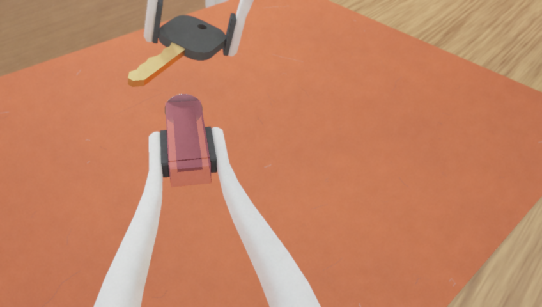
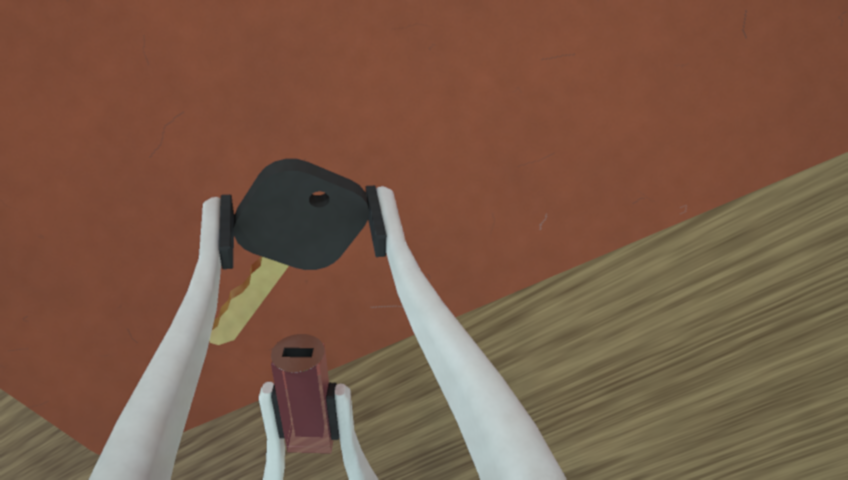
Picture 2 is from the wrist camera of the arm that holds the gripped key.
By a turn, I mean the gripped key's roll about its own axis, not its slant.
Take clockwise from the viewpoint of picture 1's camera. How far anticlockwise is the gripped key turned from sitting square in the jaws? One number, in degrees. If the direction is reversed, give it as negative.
1.1
